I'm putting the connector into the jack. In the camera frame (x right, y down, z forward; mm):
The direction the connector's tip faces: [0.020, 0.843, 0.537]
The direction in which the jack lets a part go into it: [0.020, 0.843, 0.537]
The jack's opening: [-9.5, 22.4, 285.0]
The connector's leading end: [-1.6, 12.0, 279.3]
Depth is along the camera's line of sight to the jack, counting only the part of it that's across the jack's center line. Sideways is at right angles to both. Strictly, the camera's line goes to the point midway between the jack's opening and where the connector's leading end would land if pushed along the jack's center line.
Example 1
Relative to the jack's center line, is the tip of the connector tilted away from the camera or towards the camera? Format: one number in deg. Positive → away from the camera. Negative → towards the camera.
0

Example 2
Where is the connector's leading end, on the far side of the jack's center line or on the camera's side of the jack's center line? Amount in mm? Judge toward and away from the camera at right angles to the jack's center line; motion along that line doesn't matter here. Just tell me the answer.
0.5 mm to the far side

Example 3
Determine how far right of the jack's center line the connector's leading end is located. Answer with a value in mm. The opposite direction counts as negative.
8.2
